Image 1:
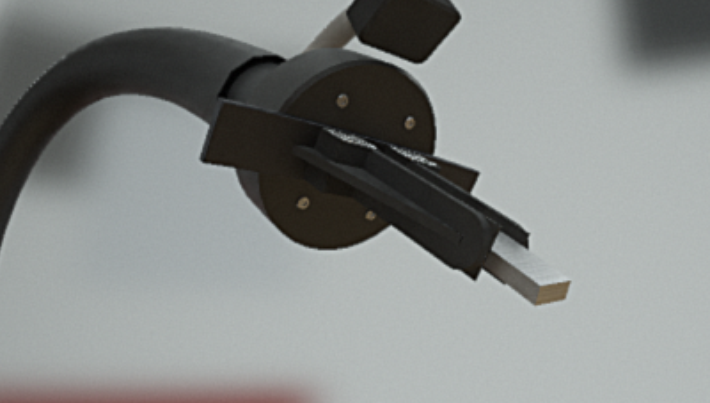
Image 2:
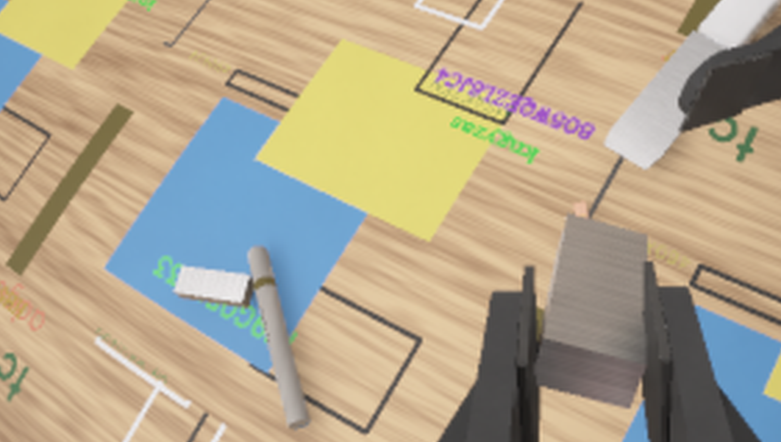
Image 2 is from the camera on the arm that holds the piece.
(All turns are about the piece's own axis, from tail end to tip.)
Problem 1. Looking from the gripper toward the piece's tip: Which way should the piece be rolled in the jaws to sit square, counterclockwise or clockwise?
Counterclockwise
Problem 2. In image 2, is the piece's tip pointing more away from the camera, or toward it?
Away
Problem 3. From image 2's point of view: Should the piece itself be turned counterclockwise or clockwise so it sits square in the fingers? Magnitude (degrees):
Counterclockwise, 16°
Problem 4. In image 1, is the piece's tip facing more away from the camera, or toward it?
Toward
